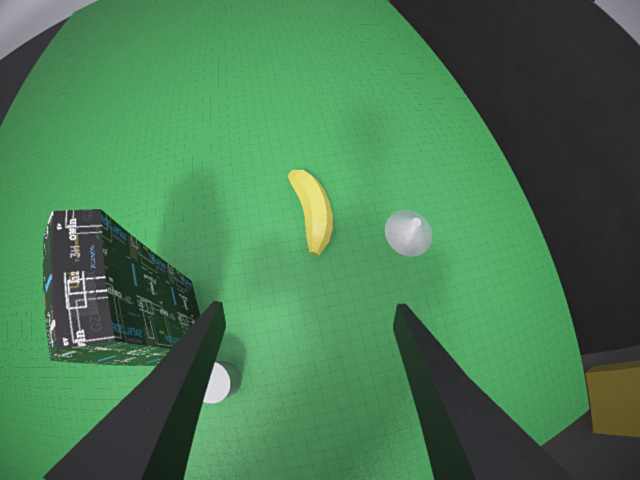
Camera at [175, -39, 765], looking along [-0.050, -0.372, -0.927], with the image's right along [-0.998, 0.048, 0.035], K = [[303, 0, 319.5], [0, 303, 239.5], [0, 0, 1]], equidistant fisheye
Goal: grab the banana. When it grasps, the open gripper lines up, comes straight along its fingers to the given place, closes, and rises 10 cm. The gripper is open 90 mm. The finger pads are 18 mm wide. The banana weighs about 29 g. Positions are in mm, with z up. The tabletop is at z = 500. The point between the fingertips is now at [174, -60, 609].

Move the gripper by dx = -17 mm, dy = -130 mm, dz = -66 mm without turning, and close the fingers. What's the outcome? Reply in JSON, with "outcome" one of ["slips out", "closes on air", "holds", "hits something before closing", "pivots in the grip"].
{"outcome": "closes on air"}

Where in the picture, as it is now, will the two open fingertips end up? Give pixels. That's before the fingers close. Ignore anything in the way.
[272, 174] and [373, 176]

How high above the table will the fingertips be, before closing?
43 mm
